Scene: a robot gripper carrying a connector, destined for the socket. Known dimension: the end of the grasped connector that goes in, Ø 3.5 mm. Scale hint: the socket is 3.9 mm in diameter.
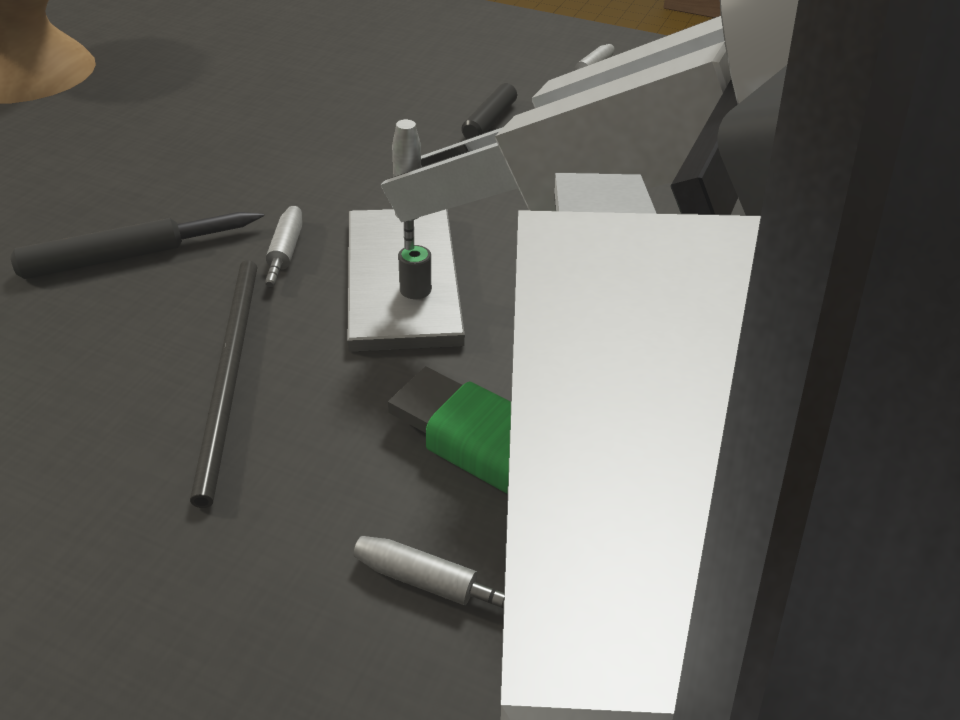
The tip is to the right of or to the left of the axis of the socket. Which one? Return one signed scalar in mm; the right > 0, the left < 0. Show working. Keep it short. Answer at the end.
Tip at [409, 248], socket at [414, 253]
Gap along the axis ≈ 1.5 mm
Pushed straight in, it lands at [409, 252]
Its miss has a component of 5.1 px to the left
Scale that way ≈ 3.01 px/mm
Offset = 5.1 / 3.01 = 1.7 mm
=> -1.7
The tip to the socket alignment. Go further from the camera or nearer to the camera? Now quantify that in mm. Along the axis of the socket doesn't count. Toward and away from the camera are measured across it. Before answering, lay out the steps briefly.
Tip at [409, 248], socket at [414, 253]
Gap along the axis ≈ 1.5 mm
Pushed straight in, it lands at [409, 252]
Its miss has a component of 1.9 px further from the camera
Scale that way ≈ 1.79 px/mm
Offset = 1.9 / 1.79 = 1.1 mm
=> Nearer, 1.1 mm
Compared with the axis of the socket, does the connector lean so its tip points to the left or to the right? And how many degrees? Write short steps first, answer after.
Tip at [409, 248]
30 mm back along its center line: [407, 169]
If it were straight, that would be at [406, 169]
The difference has a component of 0.4 px to the right
At about 3.26 px/mm, that's 0.4 / 3.26 = 0.1 mm
Its back end leans asin(0.1 / 30) = 0° that way
=> 0°
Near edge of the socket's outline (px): [414, 257]
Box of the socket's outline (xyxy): [408, 250, 420, 257]
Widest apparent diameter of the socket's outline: 12 px
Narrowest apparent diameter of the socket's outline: 7 px
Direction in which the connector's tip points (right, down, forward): [-0.03, 0.72, 0.69]
